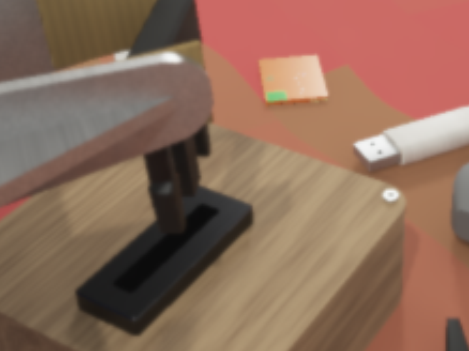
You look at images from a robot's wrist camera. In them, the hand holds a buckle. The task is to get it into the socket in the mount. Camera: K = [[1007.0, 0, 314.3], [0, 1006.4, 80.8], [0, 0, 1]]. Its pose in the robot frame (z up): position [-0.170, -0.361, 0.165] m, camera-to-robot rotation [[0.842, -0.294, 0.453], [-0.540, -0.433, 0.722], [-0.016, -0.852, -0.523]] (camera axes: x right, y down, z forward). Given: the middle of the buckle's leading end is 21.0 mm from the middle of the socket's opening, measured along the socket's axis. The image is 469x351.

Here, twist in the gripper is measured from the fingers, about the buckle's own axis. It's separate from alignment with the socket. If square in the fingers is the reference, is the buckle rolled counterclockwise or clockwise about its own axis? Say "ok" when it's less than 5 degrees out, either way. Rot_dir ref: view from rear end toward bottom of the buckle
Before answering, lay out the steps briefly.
Across its bottom, its midline runs from (175, 188) to (198, 188)
Square in the fingers, that would run from (175, 192) to (198, 185)
So it's rolled about 28° clockwise
Answer: Clockwise
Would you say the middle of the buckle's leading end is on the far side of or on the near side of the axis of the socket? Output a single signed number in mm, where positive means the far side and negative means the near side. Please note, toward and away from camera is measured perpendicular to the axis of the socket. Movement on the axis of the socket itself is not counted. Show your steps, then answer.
Bottom at (186, 188), socket at (168, 245)
Gap along the axis ≈ 21.0 mm
Pushed straight in, it lands at (193, 255)
Its miss has a component of 13.2 px to the near side
Scale that way ≈ 2.61 px/mm
Offset = 13.2 / 2.61 = 5.1 mm
Answer: -5.1
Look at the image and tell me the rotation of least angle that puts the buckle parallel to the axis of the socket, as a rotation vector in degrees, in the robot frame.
[1, 4, 0]
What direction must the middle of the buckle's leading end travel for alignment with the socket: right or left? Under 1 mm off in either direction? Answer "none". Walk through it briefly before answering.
Bottom at (186, 188), socket at (168, 245)
Gap along the axis ≈ 21.0 mm
Pushed straight in, it lands at (193, 255)
Its miss has a component of 23.9 px right
Scale that way ≈ 4.02 px/mm
Offset = 23.9 / 4.02 = 5.9 mm
Answer: Left
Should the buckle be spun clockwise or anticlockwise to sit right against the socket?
clockwise
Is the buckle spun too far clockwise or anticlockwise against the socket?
anticlockwise
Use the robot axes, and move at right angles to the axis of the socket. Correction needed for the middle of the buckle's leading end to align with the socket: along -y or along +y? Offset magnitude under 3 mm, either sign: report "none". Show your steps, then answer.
Move right ≈ -6.0 mm, along [0.93, -0.38, 0.00]
Move to the far side ≈ 5.1 mm, along [0.38, 0.93, 0.00]
y: -6.0 × -0.38 + 5.1 × 0.93 = 7.0 mm
Answer: +y
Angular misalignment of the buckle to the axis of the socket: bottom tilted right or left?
Right
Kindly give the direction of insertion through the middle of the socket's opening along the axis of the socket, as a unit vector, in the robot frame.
[0.00, 0.00, -1.00]
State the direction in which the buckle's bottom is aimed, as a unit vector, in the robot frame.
[0.06, -0.02, -1.00]
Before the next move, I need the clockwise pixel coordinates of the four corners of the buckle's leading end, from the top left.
(190, 148), (212, 148), (182, 233), (158, 233)
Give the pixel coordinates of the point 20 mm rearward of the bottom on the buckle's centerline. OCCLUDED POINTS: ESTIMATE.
(173, 120)
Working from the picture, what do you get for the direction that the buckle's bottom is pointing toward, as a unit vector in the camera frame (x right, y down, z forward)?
[0.08, 0.84, 0.53]
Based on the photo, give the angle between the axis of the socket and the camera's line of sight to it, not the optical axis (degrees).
50
